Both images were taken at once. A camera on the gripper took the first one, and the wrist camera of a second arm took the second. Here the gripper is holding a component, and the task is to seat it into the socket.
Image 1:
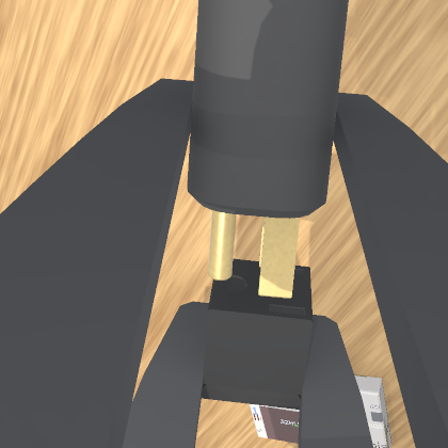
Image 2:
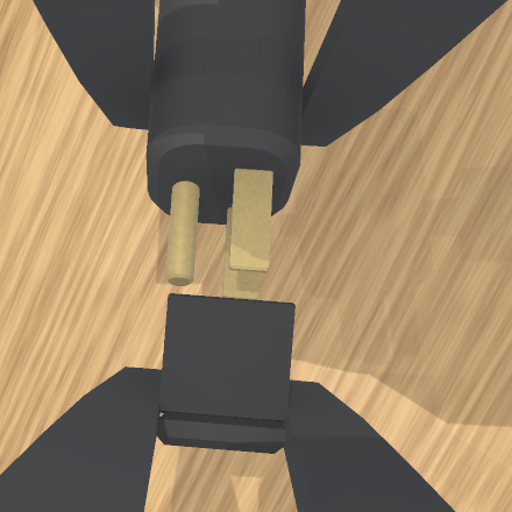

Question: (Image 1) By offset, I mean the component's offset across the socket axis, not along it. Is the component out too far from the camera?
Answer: No

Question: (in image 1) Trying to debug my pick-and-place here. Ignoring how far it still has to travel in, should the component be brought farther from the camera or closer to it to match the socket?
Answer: Farther

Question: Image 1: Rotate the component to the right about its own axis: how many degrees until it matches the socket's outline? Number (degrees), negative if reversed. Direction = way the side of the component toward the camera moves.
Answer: -1

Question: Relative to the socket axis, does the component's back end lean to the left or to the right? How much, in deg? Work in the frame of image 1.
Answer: 1° left

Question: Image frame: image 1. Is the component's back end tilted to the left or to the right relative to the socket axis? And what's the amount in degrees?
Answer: 1° left

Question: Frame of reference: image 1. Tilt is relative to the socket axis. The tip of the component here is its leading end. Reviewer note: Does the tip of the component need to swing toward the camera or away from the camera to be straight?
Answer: The tip needs to swing 12° away from the camera.

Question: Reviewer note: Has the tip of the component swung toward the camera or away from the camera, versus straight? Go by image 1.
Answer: The tip has swung 12° toward the camera.

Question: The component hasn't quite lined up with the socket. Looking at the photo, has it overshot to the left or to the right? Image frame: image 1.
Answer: It has overshot to the left.

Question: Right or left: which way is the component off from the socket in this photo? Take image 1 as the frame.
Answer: It's off to the left.
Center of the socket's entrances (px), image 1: (262, 286)
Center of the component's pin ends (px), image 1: (248, 279)
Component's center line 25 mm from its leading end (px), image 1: (259, 158)
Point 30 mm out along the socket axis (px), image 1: (276, 156)
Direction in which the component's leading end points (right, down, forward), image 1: [-0.07, 0.97, 0.22]
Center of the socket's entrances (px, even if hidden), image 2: (228, 307)
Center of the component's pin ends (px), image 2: (213, 284)
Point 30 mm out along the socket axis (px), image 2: (242, 135)
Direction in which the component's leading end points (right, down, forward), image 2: [-0.07, 0.97, -0.22]
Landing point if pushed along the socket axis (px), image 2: (212, 303)
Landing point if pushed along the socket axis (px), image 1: (247, 292)
